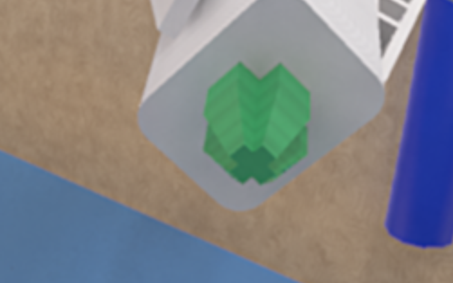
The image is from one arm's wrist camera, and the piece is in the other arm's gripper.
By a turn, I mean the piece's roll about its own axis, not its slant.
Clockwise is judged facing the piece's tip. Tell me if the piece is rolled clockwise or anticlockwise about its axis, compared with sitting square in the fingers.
clockwise
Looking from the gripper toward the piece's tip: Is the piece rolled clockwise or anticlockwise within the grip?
anticlockwise
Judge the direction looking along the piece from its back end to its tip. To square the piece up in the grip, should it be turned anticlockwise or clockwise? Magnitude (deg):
clockwise, 17°
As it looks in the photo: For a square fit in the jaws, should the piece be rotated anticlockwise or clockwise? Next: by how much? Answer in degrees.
anticlockwise, 17°
